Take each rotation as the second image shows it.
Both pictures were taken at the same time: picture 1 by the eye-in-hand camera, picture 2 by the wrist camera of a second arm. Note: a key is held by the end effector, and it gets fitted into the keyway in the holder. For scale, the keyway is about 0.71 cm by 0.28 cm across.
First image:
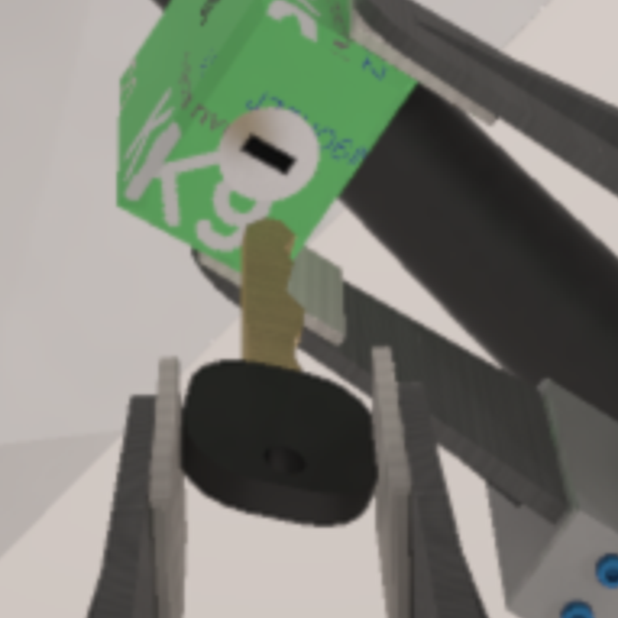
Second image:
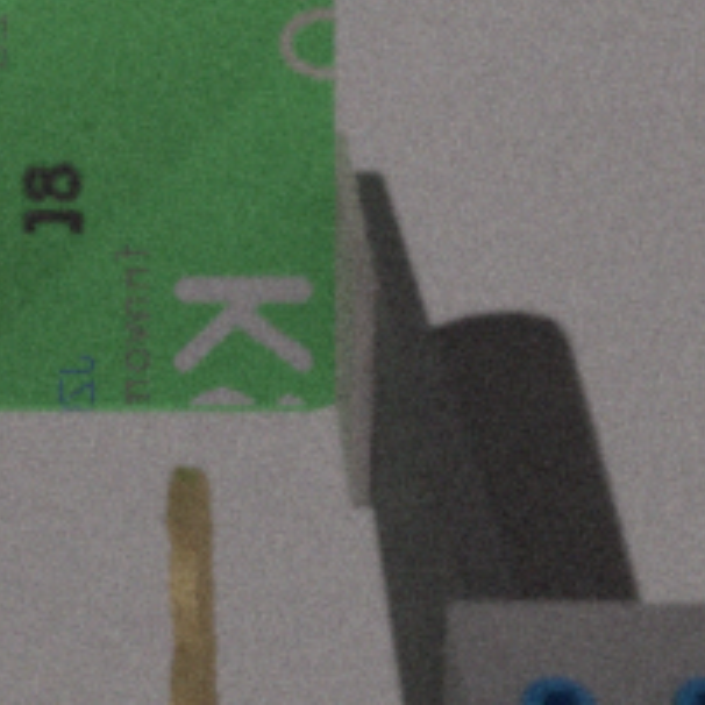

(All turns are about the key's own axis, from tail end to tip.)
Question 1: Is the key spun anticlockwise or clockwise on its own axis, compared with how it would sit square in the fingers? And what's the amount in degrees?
anticlockwise, 16 degrees
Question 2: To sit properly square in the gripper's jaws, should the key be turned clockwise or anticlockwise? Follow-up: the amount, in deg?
clockwise, 16 degrees
